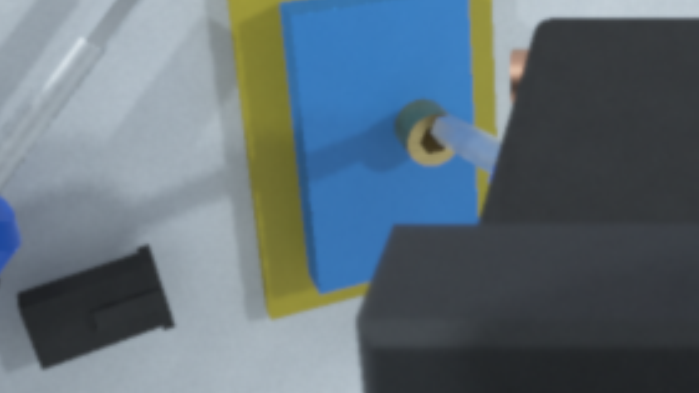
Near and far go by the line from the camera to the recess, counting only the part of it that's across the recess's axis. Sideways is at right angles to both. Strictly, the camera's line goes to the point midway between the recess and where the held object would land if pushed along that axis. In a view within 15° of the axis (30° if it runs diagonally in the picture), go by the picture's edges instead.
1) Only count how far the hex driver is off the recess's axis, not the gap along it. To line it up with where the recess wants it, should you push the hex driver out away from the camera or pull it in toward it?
Push out
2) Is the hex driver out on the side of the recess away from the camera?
No
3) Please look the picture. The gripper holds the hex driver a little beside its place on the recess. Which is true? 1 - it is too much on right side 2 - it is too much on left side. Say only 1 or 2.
1
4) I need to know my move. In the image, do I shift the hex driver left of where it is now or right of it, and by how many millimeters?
Left of it, 2.4 mm
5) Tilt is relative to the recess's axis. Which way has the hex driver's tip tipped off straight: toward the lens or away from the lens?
Away from the lens, by 9°.
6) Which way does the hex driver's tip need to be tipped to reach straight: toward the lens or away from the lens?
Toward the lens, by 9°.
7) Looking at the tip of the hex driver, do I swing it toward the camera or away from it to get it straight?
Toward
